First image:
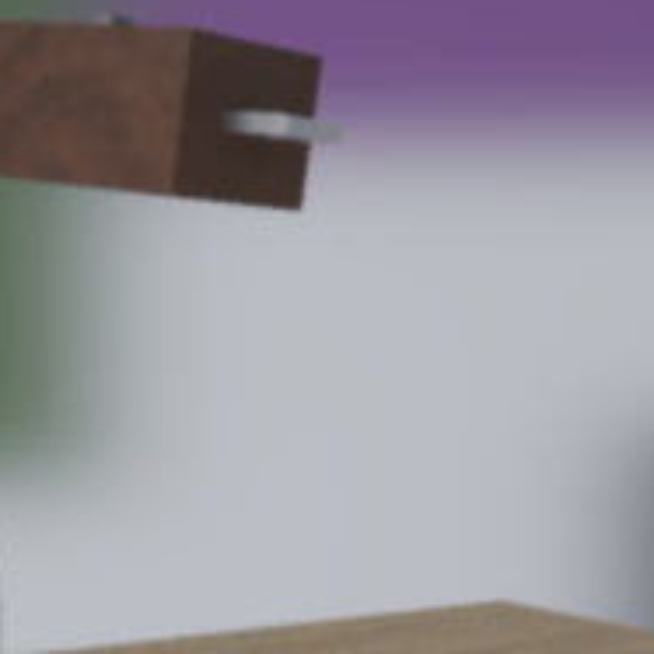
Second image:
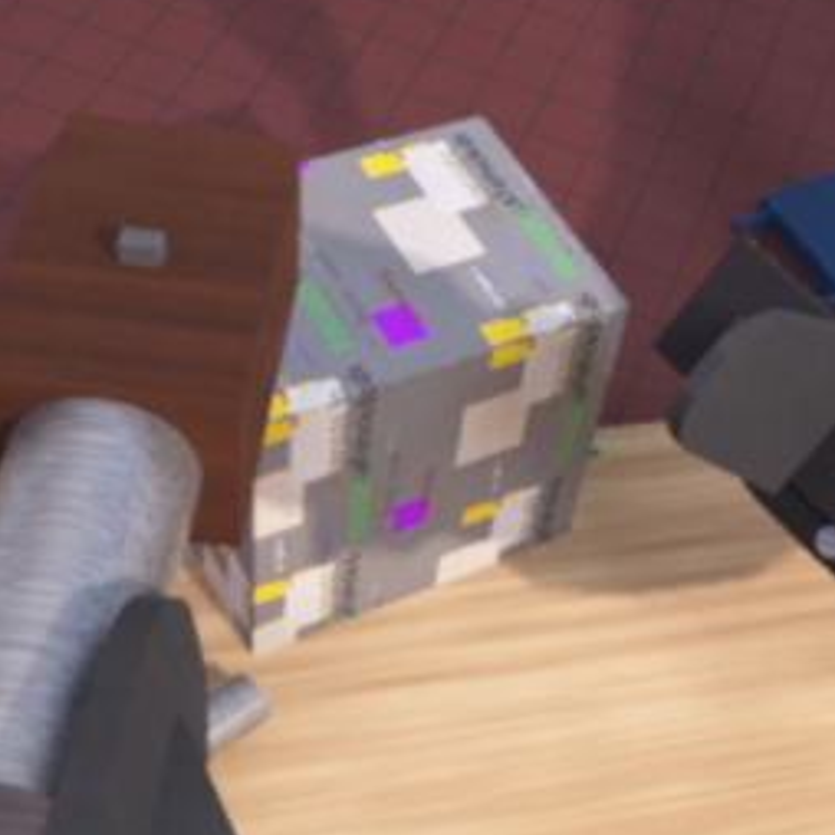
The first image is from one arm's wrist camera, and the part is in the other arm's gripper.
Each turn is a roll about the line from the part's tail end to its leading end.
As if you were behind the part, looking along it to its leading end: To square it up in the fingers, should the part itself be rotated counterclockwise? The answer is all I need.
Yes
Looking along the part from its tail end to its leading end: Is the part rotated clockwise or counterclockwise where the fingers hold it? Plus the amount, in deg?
Clockwise, 8 degrees
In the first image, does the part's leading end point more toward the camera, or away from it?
Toward
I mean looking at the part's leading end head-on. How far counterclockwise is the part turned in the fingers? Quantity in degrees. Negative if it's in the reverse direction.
+8
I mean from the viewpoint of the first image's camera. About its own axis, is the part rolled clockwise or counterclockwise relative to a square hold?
Counterclockwise
